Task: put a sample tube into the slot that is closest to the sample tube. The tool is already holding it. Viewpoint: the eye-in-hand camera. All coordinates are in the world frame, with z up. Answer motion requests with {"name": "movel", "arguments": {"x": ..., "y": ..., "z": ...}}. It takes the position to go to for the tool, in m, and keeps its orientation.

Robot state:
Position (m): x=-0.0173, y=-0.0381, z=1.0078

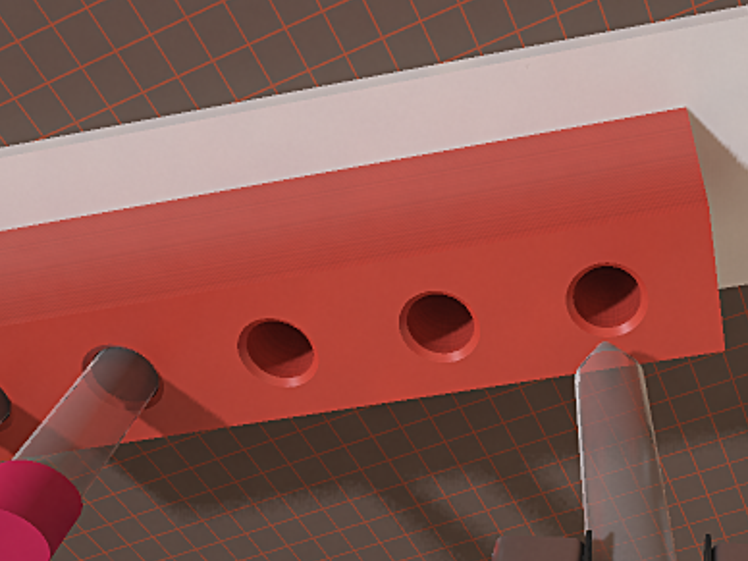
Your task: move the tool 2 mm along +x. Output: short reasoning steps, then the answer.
Now at x=-0.0173, y=-0.0381, z=1.0078
Move by x=0.0020, y=0.0000, z=0.0000
x: -0.0173 + 0.0020 = -0.0153
y: -0.0381 + 0.0000 = -0.0381
z: 1.0078 + 0.0000 = 1.0078
Answer: {"name": "movel", "arguments": {"x": -0.0153, "y": -0.0381, "z": 1.0078}}
